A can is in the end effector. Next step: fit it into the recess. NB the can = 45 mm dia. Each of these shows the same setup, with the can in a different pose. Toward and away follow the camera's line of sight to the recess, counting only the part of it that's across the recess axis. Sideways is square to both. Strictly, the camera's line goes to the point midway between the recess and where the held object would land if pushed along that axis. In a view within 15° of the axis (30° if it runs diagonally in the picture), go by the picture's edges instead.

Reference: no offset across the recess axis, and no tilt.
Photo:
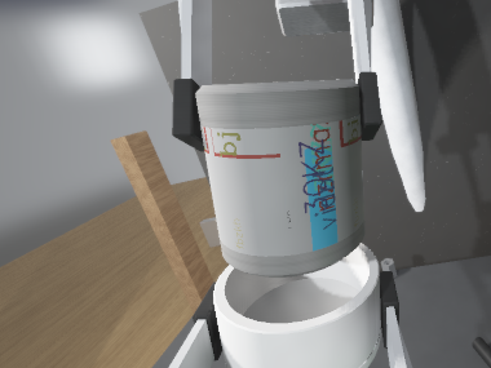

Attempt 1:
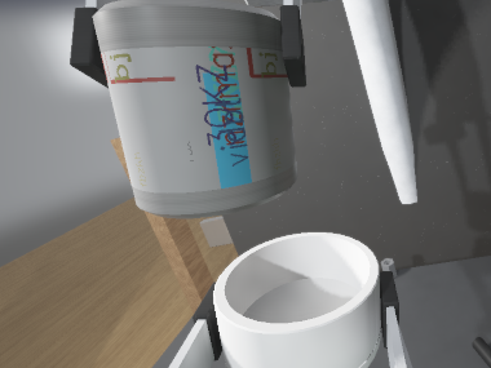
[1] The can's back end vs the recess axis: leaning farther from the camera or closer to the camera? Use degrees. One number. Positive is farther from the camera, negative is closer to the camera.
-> 0
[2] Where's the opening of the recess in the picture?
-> [300, 269]

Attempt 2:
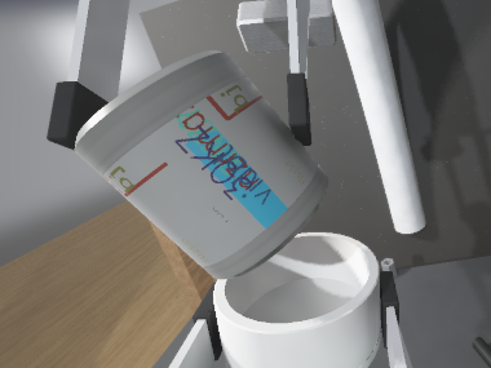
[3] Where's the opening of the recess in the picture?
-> [300, 269]

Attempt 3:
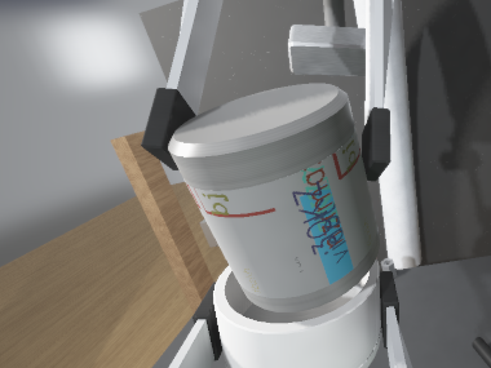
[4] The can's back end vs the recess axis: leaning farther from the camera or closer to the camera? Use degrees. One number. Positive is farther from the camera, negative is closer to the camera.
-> -10
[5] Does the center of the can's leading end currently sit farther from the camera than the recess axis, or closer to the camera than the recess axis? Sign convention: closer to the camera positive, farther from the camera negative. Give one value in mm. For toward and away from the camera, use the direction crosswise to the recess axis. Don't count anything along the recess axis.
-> 4
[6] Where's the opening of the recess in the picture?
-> [300, 269]

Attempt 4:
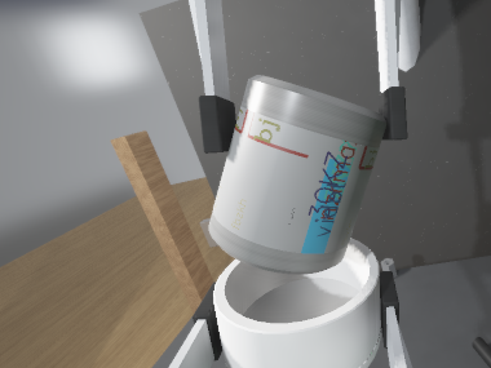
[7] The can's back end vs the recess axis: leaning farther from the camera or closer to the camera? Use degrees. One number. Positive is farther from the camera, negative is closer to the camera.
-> 2
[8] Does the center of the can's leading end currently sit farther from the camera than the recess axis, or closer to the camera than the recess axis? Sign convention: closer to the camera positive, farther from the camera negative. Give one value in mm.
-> -4
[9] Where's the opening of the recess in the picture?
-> [300, 269]

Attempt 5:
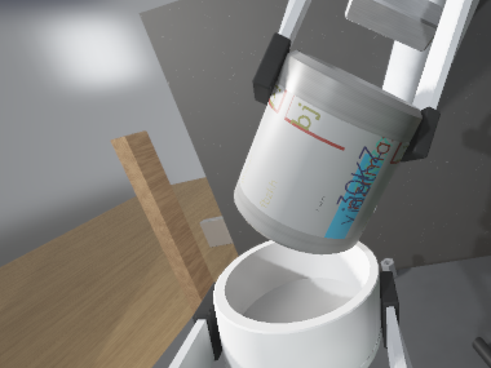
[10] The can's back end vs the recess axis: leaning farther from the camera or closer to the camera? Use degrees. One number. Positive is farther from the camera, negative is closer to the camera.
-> -8
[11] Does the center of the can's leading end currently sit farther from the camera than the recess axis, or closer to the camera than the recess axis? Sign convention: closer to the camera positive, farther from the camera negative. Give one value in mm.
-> -7
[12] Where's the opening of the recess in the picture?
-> [300, 269]

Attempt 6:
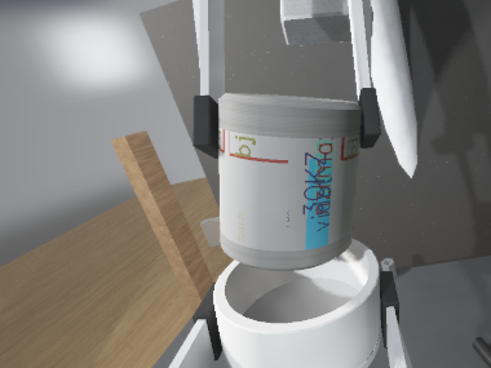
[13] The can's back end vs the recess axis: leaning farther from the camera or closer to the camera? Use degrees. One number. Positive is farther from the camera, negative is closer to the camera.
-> 1
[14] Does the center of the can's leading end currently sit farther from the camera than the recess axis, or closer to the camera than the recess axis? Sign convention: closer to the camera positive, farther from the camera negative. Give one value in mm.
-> -9
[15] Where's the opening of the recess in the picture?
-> [300, 269]
